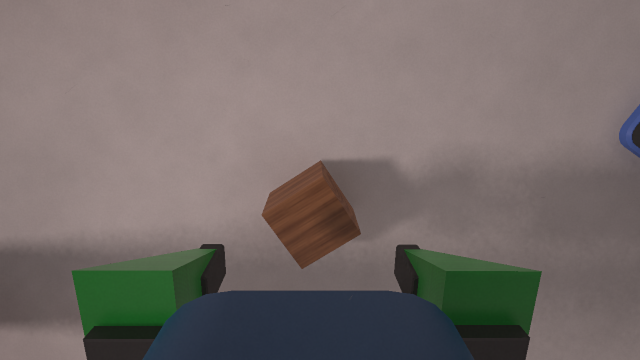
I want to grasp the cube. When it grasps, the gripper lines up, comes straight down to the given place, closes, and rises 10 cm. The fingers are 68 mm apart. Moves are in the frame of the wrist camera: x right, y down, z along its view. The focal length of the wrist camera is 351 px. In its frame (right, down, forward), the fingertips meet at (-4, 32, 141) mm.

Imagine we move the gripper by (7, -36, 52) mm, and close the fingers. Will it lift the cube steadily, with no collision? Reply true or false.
false

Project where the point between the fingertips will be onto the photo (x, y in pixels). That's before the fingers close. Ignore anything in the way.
(325, 173)

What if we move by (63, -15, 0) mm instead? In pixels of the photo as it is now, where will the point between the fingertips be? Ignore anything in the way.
(466, 221)

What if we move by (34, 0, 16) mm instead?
(387, 251)

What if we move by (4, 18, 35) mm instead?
(319, 280)

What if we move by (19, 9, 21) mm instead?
(353, 269)
